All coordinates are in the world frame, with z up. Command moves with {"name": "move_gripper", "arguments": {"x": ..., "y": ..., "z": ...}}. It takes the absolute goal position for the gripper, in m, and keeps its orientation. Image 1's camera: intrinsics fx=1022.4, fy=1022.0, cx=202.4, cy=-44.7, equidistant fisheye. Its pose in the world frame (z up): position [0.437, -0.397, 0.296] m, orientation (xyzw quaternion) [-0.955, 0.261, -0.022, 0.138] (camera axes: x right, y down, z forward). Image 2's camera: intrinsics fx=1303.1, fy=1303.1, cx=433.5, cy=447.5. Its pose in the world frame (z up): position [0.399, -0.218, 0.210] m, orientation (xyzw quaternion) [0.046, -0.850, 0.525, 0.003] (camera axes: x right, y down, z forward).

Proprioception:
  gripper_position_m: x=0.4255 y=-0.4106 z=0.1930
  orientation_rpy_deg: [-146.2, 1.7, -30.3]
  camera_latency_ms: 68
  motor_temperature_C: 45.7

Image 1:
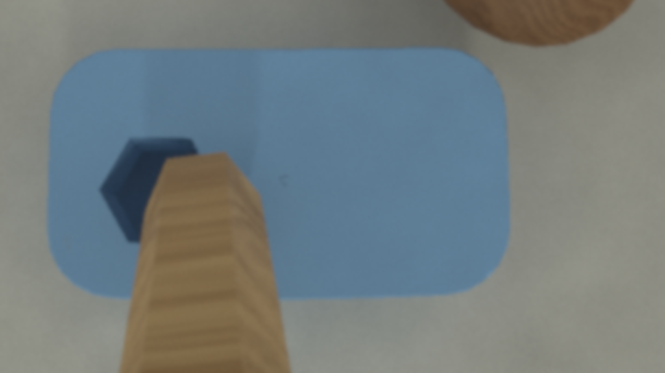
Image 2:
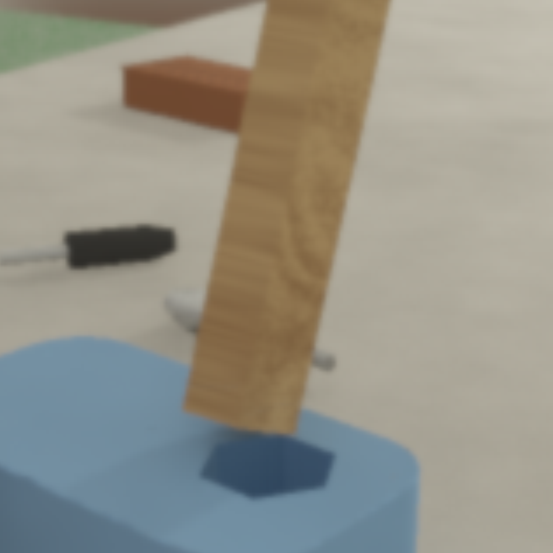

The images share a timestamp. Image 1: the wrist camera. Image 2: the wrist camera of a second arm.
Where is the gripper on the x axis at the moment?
0.4255 m

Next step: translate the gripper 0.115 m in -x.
{"name": "move_gripper", "arguments": {"x": 0.3105, "y": -0.4106, "z": 0.1930}}

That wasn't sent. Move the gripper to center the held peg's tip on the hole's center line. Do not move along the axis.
{"name": "move_gripper", "arguments": {"x": 0.4202, "y": -0.4049, "z": 0.1930}}
